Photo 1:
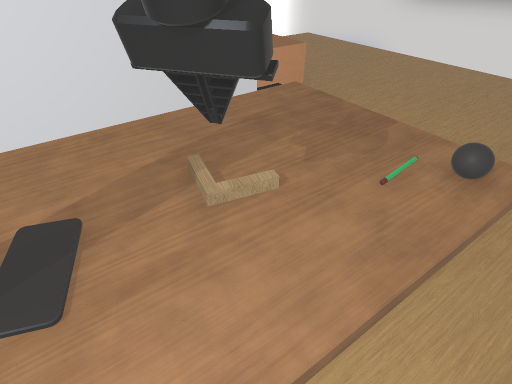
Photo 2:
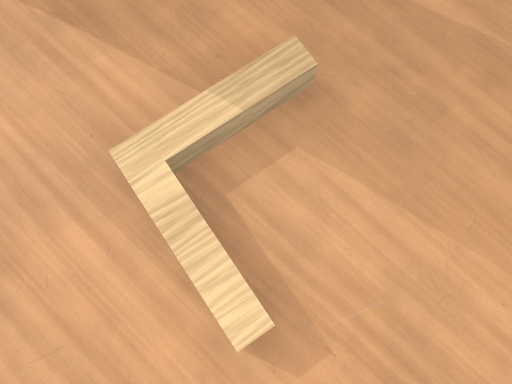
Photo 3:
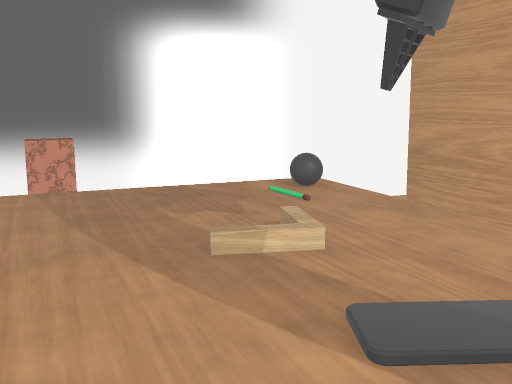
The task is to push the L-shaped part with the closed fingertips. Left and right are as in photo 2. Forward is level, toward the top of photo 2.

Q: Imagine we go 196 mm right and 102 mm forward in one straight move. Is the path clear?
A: Yes.
